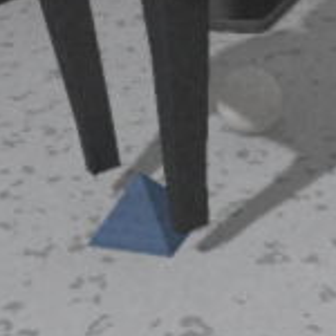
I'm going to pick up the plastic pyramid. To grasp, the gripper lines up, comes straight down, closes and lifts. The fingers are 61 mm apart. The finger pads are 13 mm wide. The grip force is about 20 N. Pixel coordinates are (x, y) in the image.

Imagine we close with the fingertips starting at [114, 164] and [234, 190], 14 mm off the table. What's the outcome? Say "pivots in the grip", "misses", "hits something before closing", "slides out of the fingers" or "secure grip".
misses
